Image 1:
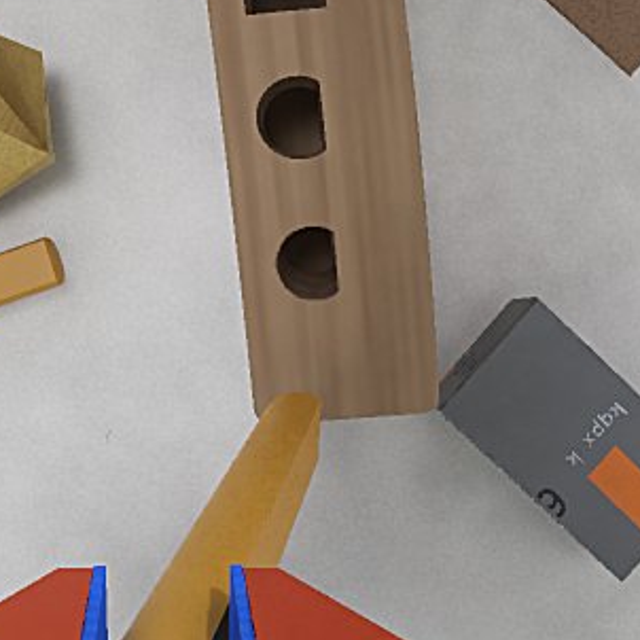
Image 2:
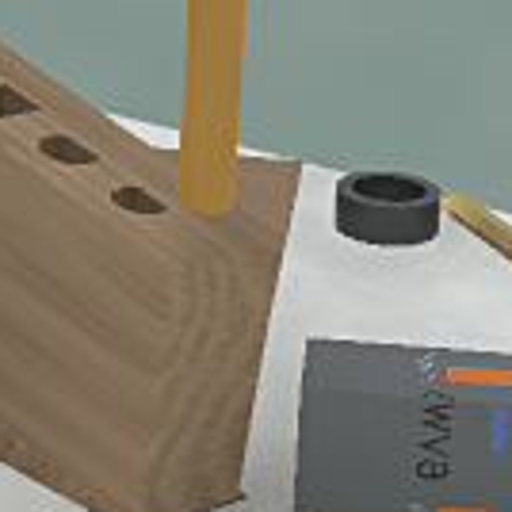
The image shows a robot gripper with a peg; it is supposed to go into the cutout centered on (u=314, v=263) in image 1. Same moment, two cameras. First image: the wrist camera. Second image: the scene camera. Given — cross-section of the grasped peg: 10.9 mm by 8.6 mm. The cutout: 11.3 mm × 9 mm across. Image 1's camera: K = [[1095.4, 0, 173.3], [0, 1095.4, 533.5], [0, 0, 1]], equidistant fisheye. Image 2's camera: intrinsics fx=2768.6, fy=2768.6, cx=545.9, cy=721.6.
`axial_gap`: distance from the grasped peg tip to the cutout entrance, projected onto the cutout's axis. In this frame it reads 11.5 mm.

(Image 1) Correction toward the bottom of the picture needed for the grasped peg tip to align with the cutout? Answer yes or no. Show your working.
Tip at (298, 427), cutout at (314, 263)
Gap along the axis ≈ 11.5 mm
Pushed straight in, it lands at (299, 408)
Its miss has a component of 145.4 px toward the bottom of the picture
Scale that way ≈ 6.43 px/mm
Offset = 145.4 / 6.43 = 22.6 mm
=> No

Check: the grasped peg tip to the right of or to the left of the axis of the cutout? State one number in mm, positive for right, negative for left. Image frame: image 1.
-1.6

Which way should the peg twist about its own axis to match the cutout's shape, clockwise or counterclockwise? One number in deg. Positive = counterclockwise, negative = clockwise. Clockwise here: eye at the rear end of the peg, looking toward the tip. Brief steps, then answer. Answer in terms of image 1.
Across its tip, its midline runs from (274, 425) to (323, 429)
Matched to the cutout, that would run from (274, 428) to (323, 426)
So it's rolled about 7° clockwise
=> +7

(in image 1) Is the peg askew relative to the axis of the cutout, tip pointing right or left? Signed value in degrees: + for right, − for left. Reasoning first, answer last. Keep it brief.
Tip at (298, 427)
50 mm back along its center line: (236, 556)
If it were straight, that would be at (296, 554)
The difference has a component of 59.5 px left
At about 9.77 px/mm, that's 59.5 / 9.77 = 6.1 mm
Its rear end leans asin(6.1 / 50) = 7° that way, so its tip points right
=> +7
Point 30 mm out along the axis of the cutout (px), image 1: (316, 290)
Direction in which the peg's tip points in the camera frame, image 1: [0.23, -0.35, 0.91]
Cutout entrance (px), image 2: (140, 199)
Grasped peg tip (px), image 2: (206, 201)
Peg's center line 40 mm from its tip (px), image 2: (217, 7)
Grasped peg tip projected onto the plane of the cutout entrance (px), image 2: (197, 255)

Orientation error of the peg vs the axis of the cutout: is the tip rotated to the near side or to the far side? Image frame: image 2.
Far side

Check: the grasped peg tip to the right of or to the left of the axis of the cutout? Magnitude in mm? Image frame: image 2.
Right, 12.4 mm

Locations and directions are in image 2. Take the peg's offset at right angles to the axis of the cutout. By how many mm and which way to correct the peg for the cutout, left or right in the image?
12.4 mm left
